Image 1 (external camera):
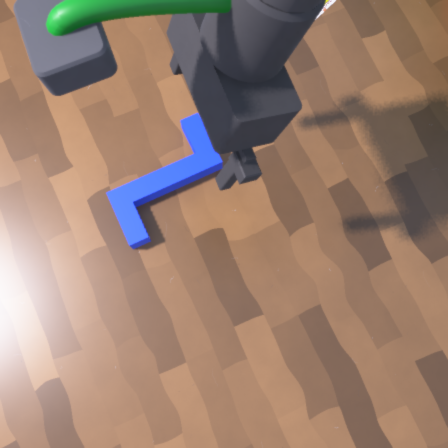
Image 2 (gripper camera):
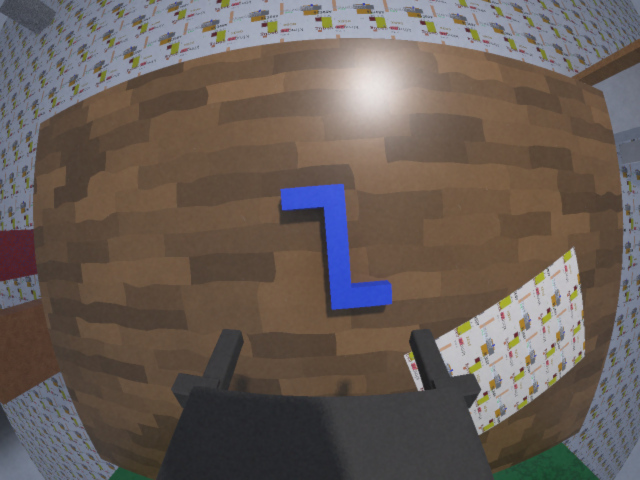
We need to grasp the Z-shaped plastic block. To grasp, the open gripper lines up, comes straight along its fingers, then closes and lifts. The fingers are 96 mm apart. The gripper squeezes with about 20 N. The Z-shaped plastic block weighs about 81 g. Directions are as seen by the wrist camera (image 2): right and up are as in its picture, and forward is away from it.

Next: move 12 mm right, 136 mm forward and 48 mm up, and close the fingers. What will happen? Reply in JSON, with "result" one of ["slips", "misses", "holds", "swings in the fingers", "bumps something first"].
{"result": "holds"}

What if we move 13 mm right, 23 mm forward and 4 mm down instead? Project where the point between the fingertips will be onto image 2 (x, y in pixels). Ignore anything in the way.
(345, 332)

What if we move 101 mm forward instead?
(323, 300)

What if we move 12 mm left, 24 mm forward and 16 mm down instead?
(306, 348)
